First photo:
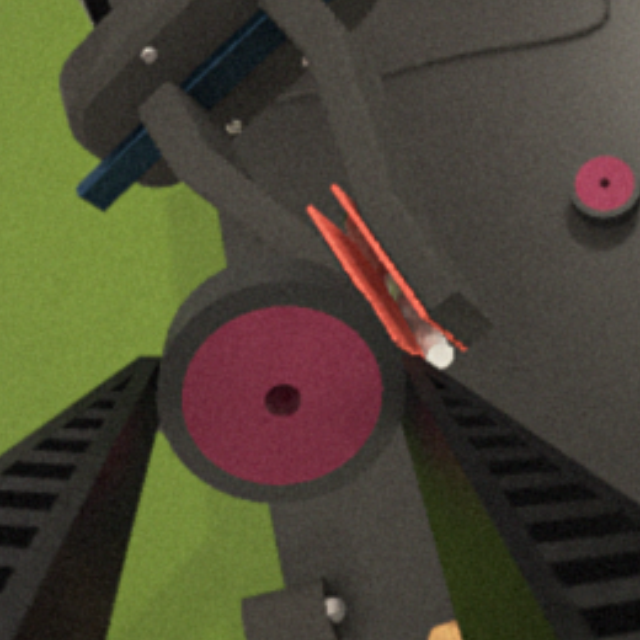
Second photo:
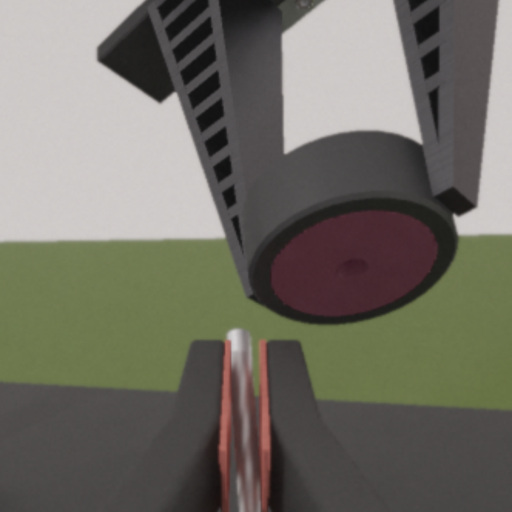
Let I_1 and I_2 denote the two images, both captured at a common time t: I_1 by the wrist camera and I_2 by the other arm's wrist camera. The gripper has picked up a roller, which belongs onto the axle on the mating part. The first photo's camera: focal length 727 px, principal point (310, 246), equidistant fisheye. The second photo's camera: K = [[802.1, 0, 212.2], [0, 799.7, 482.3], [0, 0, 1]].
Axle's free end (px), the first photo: (440, 356)
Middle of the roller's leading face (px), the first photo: (275, 363)
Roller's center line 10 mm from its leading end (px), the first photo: (280, 388)
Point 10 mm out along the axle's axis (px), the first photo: (453, 377)
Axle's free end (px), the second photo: (238, 334)
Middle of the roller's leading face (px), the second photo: (352, 268)
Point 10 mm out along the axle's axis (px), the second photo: (235, 295)
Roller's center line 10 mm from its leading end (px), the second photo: (345, 227)
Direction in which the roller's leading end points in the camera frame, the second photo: [0.08, 0.92, -0.38]
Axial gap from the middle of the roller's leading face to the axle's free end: 1.5 mm
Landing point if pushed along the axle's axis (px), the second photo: (353, 275)
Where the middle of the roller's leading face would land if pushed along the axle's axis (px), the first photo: (275, 360)

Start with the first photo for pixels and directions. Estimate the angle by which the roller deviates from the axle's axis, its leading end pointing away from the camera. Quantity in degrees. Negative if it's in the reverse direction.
-3

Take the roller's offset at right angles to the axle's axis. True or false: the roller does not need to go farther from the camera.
False

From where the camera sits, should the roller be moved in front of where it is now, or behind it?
behind

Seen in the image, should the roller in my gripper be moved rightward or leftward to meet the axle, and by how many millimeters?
Rightward, 28.9 mm

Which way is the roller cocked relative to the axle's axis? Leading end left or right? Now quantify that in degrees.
Left, 3 degrees

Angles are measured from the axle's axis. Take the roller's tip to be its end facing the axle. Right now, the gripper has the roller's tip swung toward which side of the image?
Left
